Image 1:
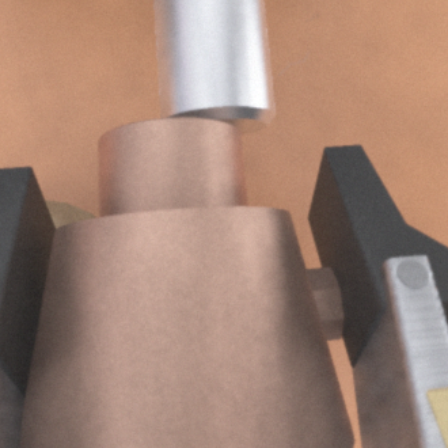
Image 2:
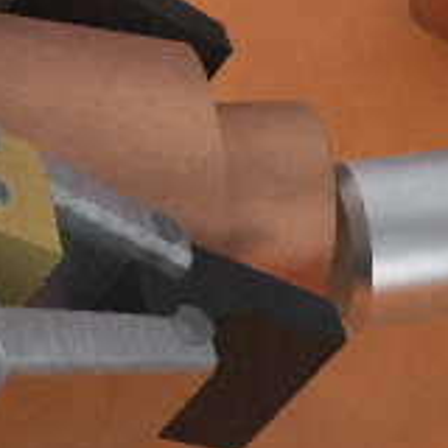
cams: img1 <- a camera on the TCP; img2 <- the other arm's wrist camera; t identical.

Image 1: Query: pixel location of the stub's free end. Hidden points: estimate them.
[219, 129]
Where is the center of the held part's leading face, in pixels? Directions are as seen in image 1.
[170, 139]
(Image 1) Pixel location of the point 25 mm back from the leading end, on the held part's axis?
[177, 262]
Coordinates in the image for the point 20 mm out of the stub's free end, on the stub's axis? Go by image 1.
[226, 225]
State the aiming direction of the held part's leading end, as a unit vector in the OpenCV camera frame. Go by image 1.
[-0.08, -0.96, 0.27]
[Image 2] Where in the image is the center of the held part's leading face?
[304, 203]
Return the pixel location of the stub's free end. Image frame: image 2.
[332, 249]
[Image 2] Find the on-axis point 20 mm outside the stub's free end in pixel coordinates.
[195, 267]
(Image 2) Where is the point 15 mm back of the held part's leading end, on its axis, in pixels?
[205, 208]
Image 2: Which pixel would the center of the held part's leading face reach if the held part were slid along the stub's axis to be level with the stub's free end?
[313, 202]
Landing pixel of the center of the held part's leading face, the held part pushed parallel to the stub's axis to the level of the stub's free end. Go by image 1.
[170, 132]
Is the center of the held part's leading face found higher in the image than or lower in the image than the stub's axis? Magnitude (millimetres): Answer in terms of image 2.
7.0 mm higher
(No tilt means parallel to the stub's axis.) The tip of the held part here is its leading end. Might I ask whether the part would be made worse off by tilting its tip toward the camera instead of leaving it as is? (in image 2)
No
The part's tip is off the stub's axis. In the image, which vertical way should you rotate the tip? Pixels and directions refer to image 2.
Up
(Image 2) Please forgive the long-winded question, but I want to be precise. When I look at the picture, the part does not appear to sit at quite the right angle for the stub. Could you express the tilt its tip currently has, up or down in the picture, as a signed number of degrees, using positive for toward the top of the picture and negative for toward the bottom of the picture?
-4°
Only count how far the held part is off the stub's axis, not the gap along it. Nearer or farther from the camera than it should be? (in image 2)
farther
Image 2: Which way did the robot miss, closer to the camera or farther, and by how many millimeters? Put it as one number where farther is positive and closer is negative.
+7.5 mm
